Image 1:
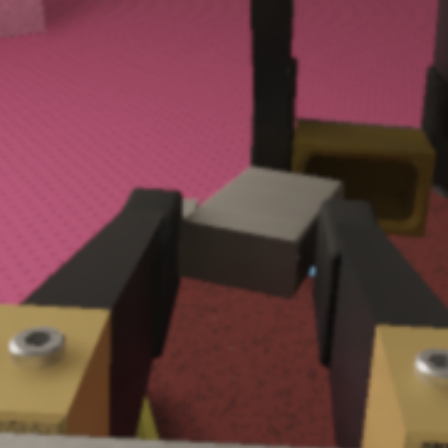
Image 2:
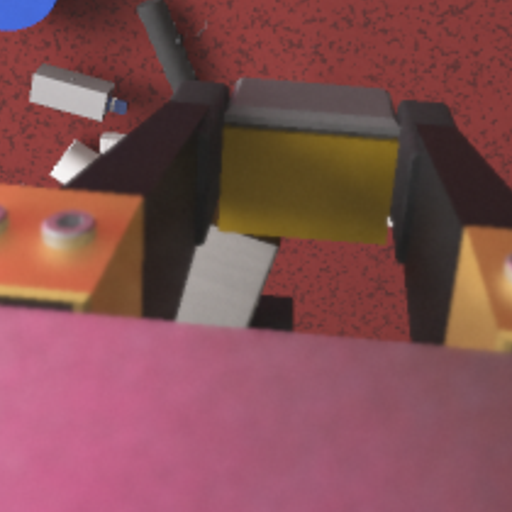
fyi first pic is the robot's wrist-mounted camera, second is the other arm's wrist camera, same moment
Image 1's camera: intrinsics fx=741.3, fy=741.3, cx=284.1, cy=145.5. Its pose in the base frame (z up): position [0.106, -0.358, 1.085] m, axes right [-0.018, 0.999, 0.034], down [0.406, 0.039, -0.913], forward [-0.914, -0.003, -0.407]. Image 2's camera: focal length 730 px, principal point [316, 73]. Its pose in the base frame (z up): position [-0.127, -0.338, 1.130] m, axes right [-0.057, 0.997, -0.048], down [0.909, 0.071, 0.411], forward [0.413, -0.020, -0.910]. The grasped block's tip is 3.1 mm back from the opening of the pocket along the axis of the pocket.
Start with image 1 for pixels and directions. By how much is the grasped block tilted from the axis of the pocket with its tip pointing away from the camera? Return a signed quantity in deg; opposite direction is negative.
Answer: +3

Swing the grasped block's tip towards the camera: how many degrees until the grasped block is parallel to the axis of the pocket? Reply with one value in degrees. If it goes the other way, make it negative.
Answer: +3

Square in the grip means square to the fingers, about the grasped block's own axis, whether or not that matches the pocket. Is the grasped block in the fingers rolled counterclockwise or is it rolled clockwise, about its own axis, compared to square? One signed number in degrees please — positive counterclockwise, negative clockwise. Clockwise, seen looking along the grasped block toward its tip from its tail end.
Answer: 0

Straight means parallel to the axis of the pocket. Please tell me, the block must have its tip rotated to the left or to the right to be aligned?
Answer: To the left.

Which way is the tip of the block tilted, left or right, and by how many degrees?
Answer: Right, 15 degrees
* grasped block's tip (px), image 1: [293, 197]
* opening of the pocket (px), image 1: [360, 190]
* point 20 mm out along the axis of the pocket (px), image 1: [366, 224]
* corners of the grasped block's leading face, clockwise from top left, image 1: [247, 166], [345, 182], [340, 230], [244, 212]
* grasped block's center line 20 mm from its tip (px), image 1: [264, 228]
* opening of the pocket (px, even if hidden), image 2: [303, 213]
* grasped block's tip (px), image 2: [229, 217]
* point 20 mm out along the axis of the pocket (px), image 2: [295, 300]
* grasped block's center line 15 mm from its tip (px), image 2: [207, 279]
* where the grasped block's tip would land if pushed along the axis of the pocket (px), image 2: [230, 203]
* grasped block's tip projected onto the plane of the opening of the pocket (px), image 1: [293, 193]

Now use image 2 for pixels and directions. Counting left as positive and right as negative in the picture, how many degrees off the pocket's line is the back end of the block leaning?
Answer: 15°

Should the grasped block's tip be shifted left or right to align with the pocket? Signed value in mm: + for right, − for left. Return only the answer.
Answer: +15

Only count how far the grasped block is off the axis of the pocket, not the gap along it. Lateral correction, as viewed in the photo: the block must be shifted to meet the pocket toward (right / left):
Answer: Right
